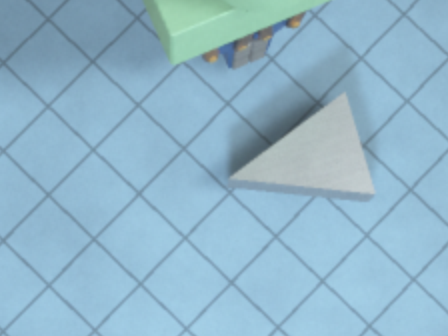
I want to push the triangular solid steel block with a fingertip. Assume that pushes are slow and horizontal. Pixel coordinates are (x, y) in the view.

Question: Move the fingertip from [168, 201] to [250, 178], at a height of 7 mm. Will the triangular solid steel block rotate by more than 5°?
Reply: No
